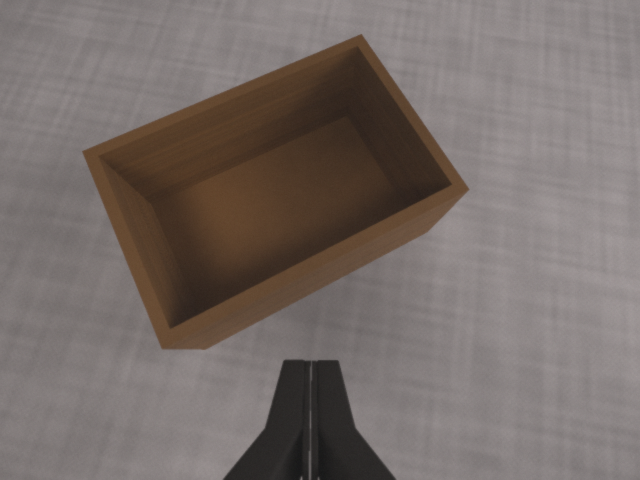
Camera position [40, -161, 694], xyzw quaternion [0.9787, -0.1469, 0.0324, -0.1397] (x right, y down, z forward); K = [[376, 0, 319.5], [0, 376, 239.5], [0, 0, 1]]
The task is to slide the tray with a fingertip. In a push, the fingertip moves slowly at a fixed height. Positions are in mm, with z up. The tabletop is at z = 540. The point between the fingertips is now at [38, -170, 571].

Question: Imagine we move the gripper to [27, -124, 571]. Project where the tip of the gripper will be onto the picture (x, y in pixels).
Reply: [241, 252]

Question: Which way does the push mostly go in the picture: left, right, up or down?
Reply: up

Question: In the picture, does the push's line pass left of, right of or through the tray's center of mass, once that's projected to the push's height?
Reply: Left of it

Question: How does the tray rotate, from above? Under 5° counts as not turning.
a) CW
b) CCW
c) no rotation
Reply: a

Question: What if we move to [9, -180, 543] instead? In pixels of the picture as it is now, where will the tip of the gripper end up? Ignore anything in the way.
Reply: [245, 428]
